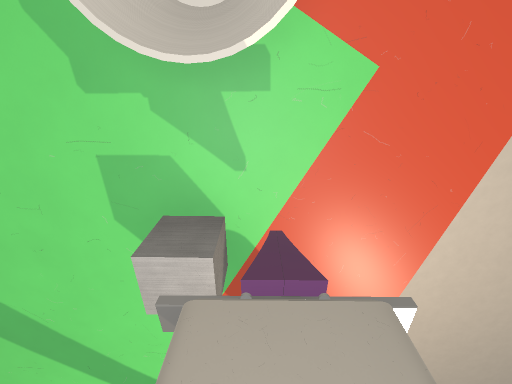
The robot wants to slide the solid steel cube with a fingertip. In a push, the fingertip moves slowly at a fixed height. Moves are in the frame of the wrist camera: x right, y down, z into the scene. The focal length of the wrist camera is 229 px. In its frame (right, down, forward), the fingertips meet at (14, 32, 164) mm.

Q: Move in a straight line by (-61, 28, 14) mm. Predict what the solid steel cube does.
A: It slides along with almost no turn.

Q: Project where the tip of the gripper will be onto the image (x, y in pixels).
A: (196, 269)

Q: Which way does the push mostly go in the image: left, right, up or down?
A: left
